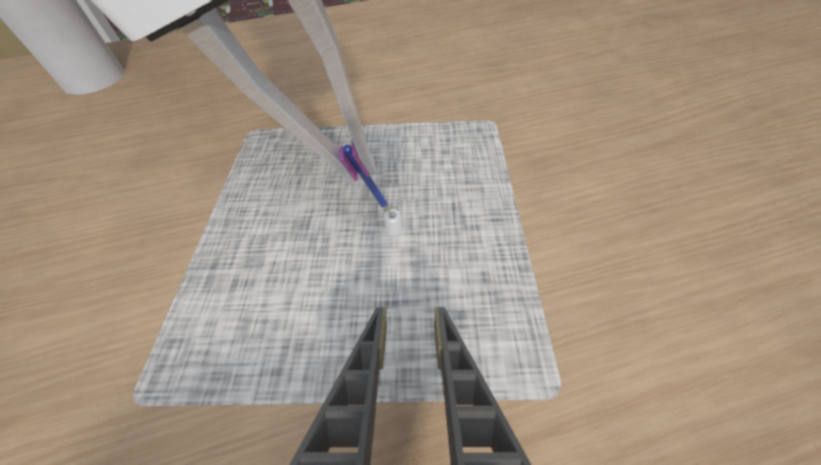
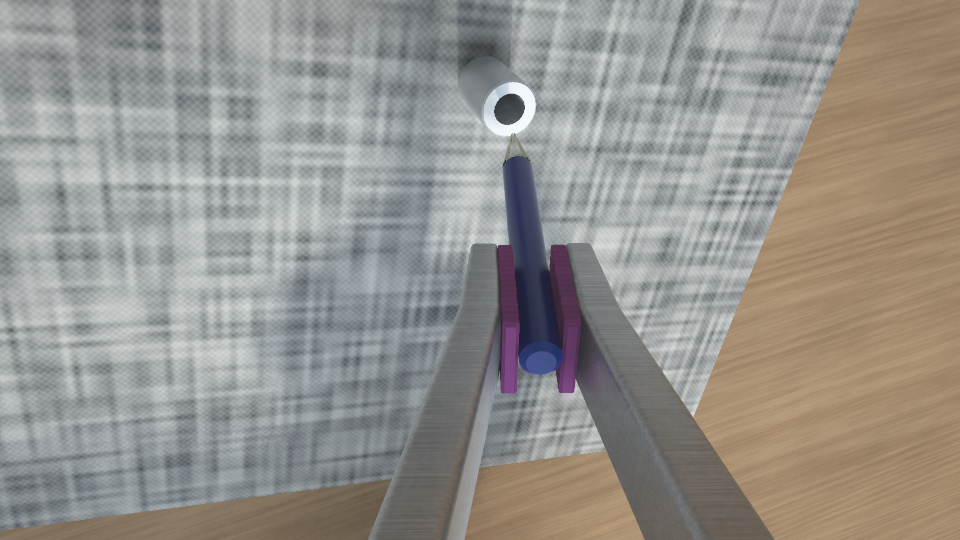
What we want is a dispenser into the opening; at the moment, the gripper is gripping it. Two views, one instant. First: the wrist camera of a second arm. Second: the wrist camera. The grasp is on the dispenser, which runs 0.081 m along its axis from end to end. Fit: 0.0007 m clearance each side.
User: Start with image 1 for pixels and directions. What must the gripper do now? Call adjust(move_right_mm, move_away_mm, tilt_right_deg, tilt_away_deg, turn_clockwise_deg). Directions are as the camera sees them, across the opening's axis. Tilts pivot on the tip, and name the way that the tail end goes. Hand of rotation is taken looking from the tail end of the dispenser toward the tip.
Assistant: adjust(0.0, 5.1, 17, 2, 0)
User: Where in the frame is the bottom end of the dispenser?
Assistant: [392, 216]
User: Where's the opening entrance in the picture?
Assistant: [392, 215]
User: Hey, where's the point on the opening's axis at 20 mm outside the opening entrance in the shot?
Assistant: [390, 198]
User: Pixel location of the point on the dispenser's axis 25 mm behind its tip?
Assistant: [380, 198]
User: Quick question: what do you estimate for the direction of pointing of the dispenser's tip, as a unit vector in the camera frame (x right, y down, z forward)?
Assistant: [0.33, 0.52, 0.78]
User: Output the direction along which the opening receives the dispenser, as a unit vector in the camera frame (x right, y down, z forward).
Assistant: [0.04, 0.61, 0.79]
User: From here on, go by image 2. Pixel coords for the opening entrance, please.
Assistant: [509, 109]
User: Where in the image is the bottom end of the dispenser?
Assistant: [513, 135]
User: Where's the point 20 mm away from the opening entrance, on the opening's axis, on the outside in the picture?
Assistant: [541, 142]
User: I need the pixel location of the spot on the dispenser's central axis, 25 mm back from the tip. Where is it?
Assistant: [519, 185]
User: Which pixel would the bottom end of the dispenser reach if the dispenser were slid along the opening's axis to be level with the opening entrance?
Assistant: [508, 129]
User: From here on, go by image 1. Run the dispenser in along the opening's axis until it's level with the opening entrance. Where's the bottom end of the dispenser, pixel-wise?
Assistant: [392, 219]
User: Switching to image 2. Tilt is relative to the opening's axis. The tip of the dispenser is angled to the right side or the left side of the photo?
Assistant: It is angled to the right side.
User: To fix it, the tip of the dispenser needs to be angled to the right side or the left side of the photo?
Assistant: It needs to be angled to the left side.
